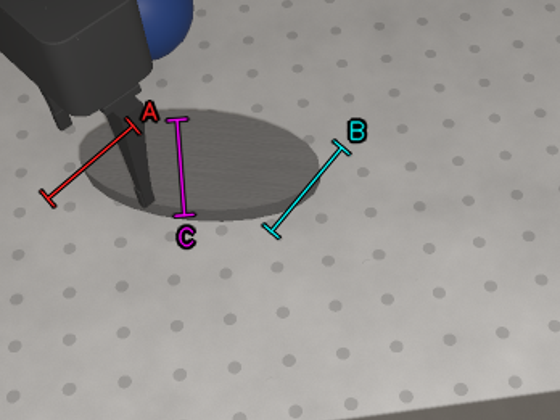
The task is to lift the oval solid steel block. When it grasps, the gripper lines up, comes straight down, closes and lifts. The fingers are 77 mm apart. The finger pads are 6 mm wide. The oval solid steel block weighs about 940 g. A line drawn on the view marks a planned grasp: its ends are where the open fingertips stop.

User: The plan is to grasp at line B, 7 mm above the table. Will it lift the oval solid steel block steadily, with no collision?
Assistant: No.
